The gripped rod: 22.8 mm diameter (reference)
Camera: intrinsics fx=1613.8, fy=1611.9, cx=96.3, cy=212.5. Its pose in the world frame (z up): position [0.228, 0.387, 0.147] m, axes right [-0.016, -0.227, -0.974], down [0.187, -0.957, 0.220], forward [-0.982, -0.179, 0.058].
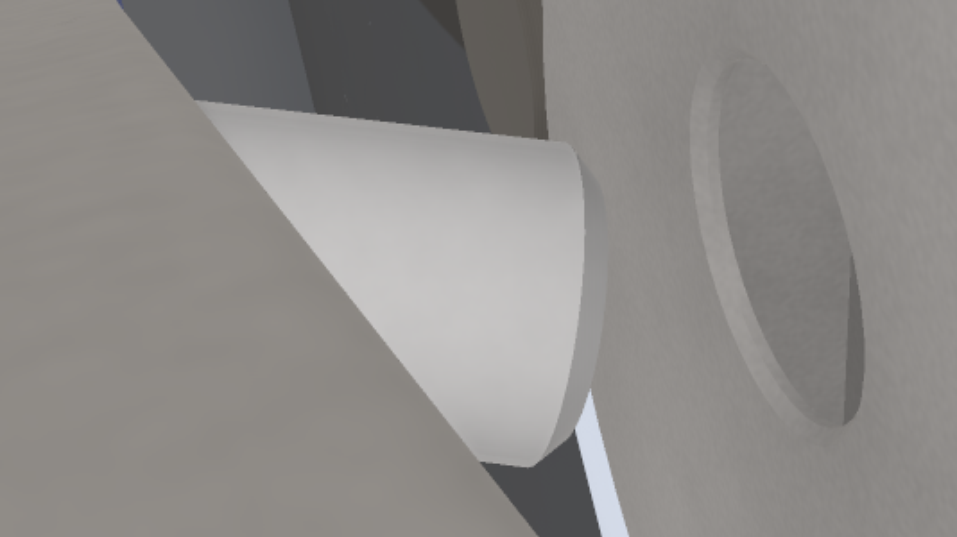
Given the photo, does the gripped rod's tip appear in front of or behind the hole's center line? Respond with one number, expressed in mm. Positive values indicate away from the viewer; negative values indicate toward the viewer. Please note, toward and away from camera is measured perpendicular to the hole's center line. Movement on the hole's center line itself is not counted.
-3.8
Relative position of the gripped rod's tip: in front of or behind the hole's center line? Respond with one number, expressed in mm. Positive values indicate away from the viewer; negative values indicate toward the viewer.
-3.8
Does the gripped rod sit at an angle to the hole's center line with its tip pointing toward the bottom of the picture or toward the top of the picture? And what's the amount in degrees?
down, 19.6°
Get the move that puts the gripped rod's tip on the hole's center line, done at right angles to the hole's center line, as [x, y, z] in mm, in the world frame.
[-4.1, 0.2, 0.0]
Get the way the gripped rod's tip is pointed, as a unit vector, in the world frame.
[0.08, -0.32, -0.94]
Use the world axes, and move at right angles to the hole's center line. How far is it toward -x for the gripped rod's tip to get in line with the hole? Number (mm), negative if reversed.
4.1
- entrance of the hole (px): (767, 245)
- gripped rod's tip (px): (572, 307)
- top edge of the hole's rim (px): (719, 64)
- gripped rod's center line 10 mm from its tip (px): (428, 290)
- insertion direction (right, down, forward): [0.97, -0.22, -0.06]
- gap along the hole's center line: 15.3 mm
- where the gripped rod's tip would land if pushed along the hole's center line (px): (791, 260)
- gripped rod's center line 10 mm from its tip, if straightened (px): (431, 338)
